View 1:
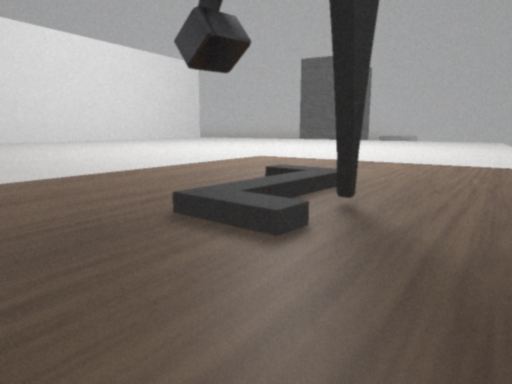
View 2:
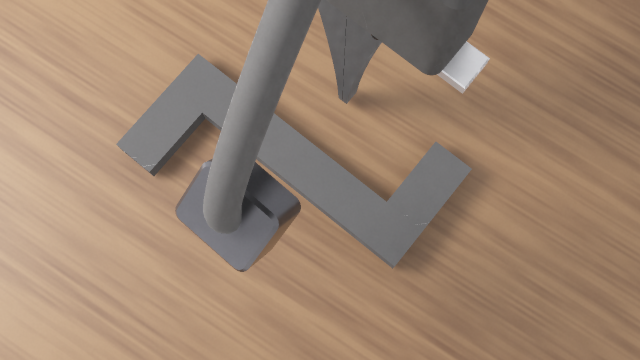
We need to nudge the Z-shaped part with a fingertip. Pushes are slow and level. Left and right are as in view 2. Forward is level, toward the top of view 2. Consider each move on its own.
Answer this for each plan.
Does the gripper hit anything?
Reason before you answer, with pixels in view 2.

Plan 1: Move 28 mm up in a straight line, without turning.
Path of the gripper's tip: (347, 96) to (349, 77)
Height above the table: 4 mm to 32 mm
Nothing is in the way.
Answer: No

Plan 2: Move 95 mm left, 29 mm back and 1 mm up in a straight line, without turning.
Path of the gripper's tip: (347, 96) to (165, 148)
Height above the table: 4 mm to 5 mm
After 36 mm, a finger hits the Z-shaped part at (281, 120).
Answer: Yes

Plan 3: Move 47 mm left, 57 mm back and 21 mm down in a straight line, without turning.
Path of the gripper's tip: (347, 96) to (260, 208)
Height above the table: 4 mm to -17 mm
After 15 mm, a finger hits the table at (330, 111).
Answer: Yes

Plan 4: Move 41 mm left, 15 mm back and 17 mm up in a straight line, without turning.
Path of the gripper's tip: (347, 96) to (268, 114)
Height above the table: 4 mm to 21 mm
Nothing is in the way.
Answer: No

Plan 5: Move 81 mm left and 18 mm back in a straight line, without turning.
Path of the gripper's tip: (347, 96) to (194, 129)
Height above the table: 4 mm to 4 mm
After 37 mm, a finger hits the Z-shaped part at (277, 116).
Answer: Yes
